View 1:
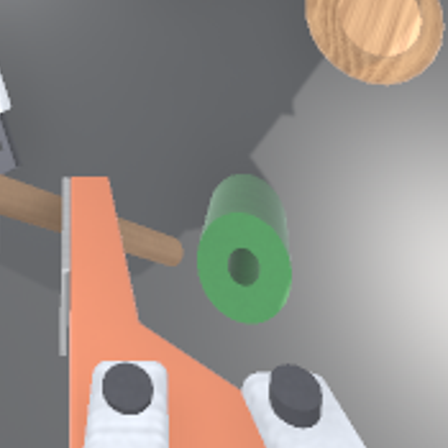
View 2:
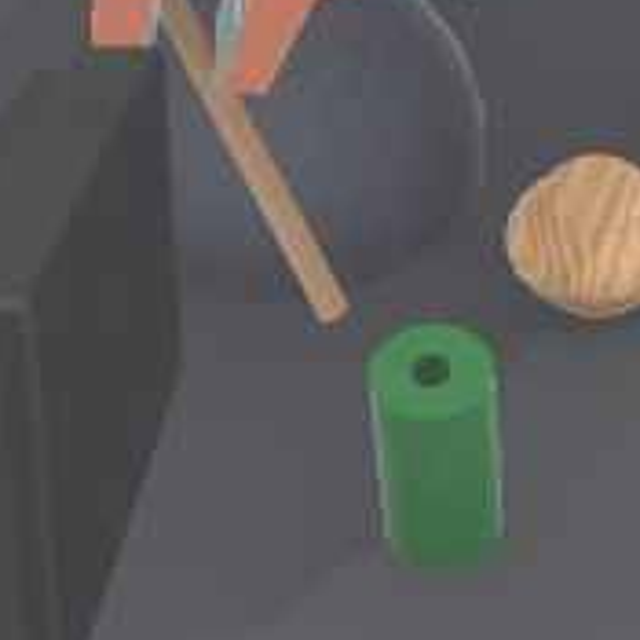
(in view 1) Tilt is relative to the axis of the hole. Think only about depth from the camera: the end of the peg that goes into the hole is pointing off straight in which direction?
Away from the camera

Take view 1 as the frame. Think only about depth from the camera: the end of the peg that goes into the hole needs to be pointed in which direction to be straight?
Toward the camera

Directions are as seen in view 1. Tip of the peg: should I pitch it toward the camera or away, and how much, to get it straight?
Toward, 14.6°

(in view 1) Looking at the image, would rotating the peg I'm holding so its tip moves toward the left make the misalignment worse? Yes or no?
No

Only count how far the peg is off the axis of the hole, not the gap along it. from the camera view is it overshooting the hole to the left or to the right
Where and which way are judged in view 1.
to the left

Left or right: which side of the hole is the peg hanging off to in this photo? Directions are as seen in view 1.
left
